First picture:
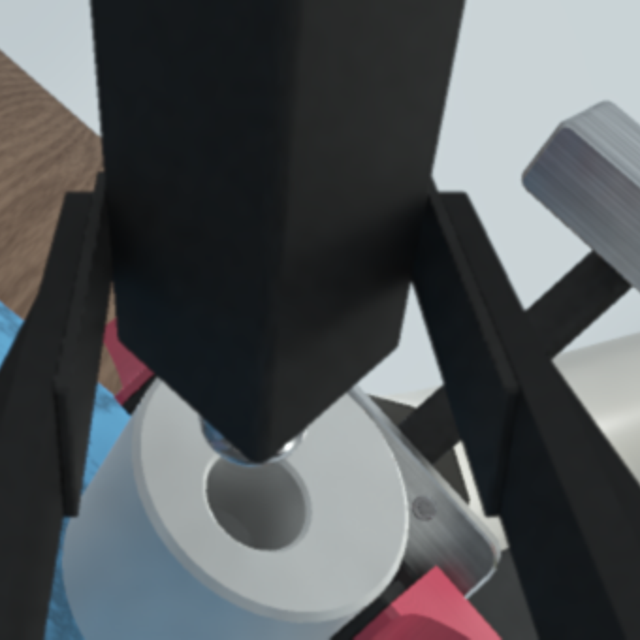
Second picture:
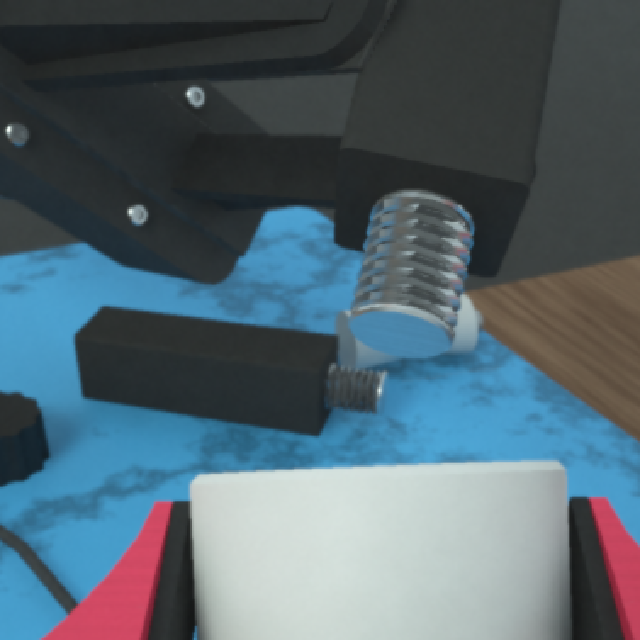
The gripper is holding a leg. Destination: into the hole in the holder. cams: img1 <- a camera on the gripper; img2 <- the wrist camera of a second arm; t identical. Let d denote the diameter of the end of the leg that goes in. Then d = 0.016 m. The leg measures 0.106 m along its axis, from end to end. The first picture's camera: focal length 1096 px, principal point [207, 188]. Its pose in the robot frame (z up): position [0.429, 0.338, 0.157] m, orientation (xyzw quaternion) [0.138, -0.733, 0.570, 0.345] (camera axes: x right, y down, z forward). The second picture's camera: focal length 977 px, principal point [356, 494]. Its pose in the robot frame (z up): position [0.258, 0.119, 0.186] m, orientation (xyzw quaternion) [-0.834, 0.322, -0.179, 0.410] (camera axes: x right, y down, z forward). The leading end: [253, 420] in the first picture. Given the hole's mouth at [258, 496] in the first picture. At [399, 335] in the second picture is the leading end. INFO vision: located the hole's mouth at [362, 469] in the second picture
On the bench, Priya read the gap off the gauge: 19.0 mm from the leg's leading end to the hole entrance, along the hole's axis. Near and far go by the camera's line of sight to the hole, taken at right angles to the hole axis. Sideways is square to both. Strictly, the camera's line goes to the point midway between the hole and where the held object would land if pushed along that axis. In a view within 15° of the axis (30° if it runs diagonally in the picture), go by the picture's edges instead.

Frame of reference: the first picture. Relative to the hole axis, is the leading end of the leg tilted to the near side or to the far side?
Far side

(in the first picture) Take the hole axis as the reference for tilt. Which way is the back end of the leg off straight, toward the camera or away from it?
Toward the camera, by 14°.

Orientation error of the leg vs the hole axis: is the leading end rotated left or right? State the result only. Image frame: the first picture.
Right

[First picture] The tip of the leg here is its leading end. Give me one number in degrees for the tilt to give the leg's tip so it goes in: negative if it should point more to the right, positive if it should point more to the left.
+17°
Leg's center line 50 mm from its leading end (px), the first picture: [267, 169]
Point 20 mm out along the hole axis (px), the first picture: [314, 430]
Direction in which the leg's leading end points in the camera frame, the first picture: [0.00, 0.70, 0.72]
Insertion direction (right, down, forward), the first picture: [-0.37, 0.66, 0.65]
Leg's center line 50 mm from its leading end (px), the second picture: [458, 51]
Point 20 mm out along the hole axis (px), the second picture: [357, 323]
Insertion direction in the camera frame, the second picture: [0.04, 1.00, 0.02]
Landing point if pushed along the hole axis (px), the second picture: [404, 468]
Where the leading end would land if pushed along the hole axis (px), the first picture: [203, 485]

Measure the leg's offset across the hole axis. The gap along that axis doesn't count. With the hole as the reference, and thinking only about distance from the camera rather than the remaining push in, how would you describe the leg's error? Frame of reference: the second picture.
Further from the camera than the target

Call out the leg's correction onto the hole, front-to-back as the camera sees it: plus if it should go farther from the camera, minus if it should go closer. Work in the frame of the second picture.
-6.9 mm
